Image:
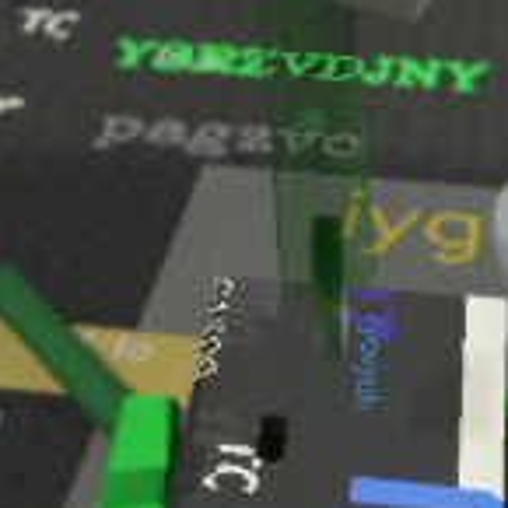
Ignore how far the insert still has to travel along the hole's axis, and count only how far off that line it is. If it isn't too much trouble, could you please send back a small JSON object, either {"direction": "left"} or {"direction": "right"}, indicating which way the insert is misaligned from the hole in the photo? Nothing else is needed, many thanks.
{"direction": "right"}
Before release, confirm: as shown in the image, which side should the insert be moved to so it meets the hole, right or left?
Left
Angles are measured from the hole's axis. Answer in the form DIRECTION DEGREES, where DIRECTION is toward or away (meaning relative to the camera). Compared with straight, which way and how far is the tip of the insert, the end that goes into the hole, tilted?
toward 4
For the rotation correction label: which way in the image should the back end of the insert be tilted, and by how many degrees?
Right, 3°
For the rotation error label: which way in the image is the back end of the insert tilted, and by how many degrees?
Left, 3°
